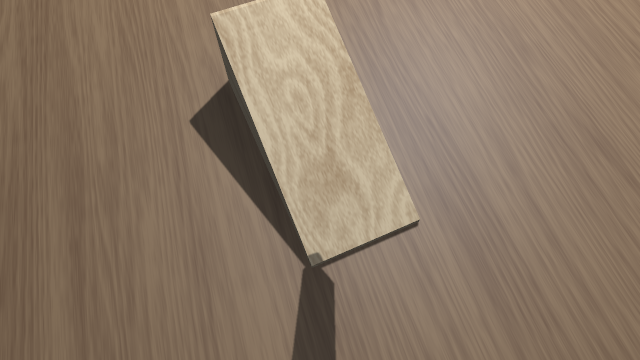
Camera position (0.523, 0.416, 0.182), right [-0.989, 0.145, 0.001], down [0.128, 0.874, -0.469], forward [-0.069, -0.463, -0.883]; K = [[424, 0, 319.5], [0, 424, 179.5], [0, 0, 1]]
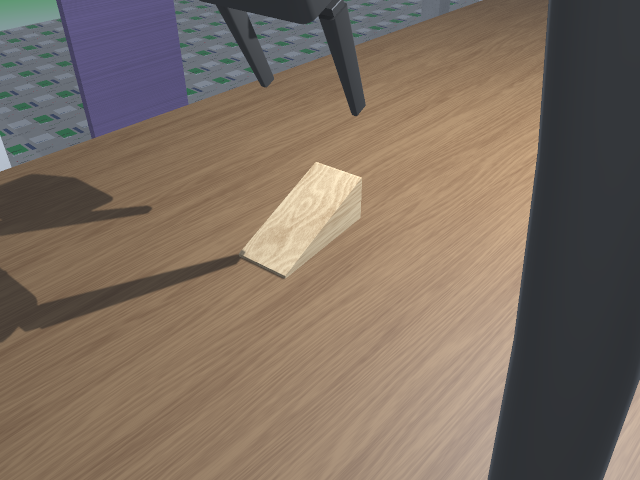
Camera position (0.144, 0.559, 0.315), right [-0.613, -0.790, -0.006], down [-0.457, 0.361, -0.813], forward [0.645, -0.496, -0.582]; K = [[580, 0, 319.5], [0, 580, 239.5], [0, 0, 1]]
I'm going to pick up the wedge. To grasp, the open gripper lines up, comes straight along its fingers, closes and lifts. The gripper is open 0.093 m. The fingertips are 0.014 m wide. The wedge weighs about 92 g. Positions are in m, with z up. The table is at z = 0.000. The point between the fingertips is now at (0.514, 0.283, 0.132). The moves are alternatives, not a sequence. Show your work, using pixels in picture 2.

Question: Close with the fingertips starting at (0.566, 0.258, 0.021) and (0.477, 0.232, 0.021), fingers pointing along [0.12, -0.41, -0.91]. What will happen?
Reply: Open fingertips: (301, 178) and (379, 207)
Their height above the table: 0.021 m
Way in: clear.
The fingers overlap it by 0.023 m from their tips.
Width at the pads: 0.053 m
Once gripped, the pads press on it head-on.
Weight: about 92 g
Center of mass: (313, 214)
The pads can hold that.
Answer: It's held firmly, and lifts cleanly.

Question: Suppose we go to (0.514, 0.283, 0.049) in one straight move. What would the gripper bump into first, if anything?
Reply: Path of the gripper's tip: (311, 96) to (312, 182)
Height above the table: 0.132 m to 0.049 m
Nothing is in the way.
Answer: Nothing
